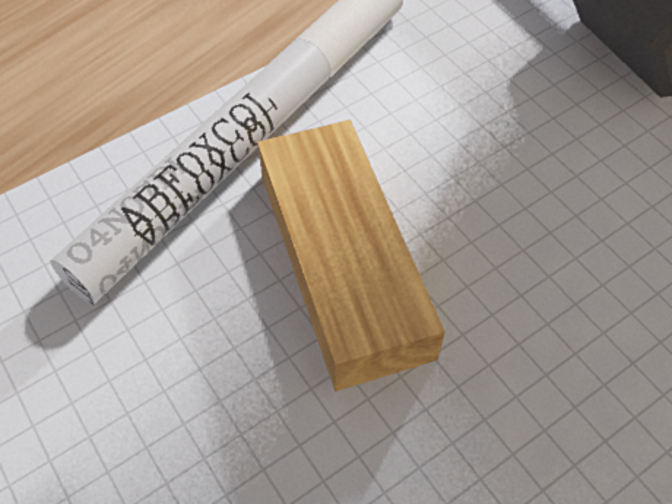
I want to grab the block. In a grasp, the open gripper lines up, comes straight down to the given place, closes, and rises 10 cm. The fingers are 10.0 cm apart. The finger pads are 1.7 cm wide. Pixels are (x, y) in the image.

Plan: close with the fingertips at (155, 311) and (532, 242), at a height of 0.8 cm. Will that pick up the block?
Yes
